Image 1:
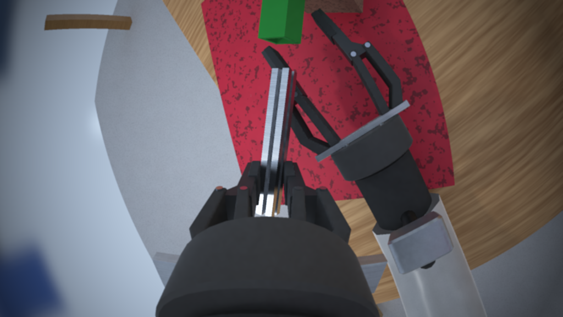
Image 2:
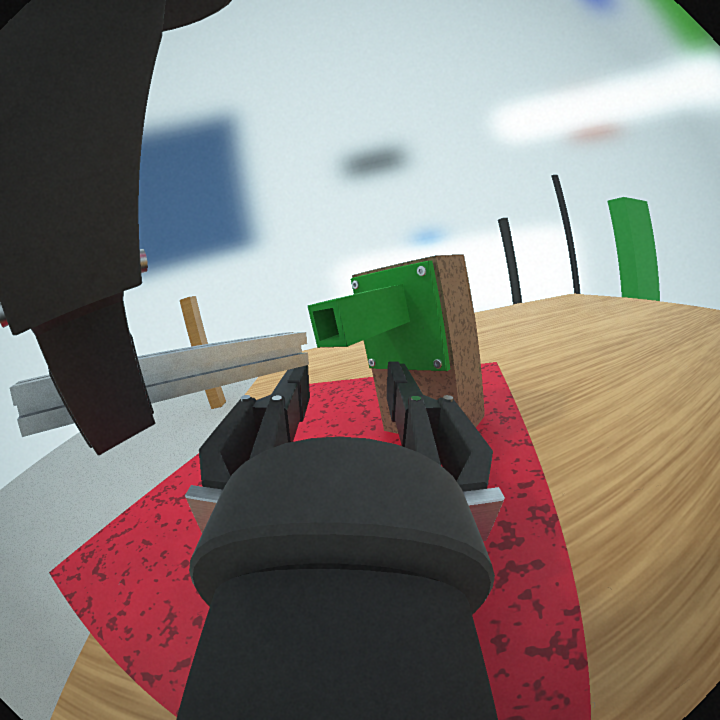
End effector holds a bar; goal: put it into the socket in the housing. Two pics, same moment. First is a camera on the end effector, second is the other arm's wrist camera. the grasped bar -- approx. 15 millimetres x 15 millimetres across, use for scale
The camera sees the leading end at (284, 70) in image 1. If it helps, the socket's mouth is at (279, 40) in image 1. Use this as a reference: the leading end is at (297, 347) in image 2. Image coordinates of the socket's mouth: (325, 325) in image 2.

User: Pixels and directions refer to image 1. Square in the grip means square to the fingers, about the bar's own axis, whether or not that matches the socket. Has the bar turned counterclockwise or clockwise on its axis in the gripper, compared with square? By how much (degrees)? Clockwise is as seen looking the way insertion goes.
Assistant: counterclockwise, 30 degrees
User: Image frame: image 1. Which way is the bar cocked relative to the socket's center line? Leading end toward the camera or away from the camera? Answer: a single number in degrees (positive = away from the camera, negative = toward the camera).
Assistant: +10
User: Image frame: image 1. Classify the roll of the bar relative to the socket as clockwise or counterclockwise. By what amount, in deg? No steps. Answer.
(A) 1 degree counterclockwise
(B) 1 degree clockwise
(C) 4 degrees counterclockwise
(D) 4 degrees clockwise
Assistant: D
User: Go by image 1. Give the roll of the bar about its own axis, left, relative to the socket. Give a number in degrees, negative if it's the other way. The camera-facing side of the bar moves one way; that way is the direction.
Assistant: -4
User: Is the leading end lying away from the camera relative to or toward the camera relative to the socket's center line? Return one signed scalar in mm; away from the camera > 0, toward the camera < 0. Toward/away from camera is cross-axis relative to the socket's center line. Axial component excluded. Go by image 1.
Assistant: +2.2
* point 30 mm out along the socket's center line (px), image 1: (275, 76)
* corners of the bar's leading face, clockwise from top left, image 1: (272, 68), (289, 67), (297, 73), (281, 73)
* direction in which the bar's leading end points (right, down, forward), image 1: [0.12, -0.98, -0.17]
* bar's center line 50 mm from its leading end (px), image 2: (198, 367)
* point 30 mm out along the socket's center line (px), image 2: (279, 340)
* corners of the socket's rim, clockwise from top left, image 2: (312, 311), (332, 307), (340, 339), (319, 341)
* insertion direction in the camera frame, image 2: [0.67, -0.32, 0.67]
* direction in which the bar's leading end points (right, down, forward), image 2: [0.64, -0.18, 0.75]
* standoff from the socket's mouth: 24.0 mm
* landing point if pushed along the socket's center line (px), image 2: (333, 334)
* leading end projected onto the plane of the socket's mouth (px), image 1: (287, 42)
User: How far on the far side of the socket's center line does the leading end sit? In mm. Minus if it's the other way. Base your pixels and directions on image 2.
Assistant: -3.3
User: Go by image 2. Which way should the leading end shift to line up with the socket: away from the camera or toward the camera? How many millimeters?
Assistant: away, 3.3 mm
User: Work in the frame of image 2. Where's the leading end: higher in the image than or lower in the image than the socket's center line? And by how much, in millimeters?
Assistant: lower, 6.0 mm
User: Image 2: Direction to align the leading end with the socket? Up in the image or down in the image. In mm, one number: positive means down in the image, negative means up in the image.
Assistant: -6.0
